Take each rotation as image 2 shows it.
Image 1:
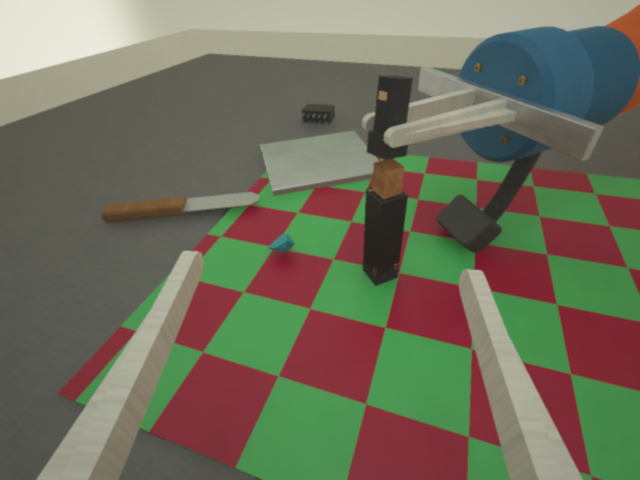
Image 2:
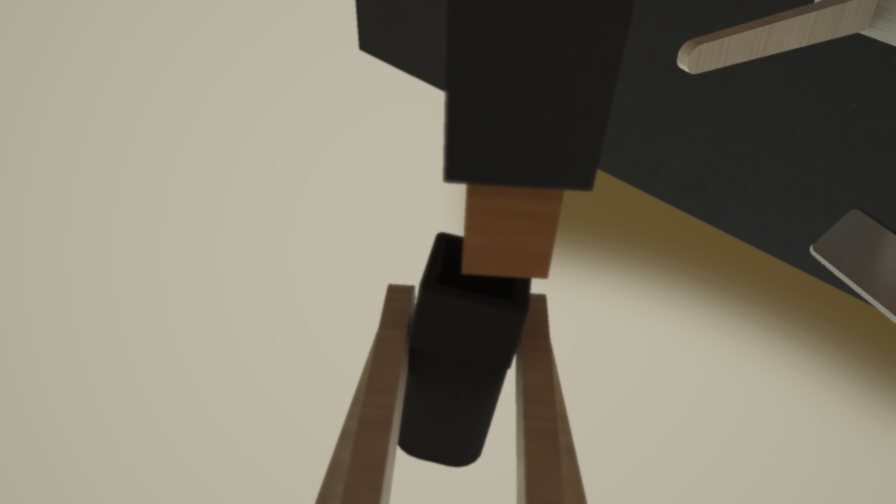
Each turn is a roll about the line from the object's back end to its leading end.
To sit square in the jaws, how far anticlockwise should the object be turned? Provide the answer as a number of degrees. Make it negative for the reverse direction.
5.6
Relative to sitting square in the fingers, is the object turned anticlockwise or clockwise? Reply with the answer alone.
Clockwise
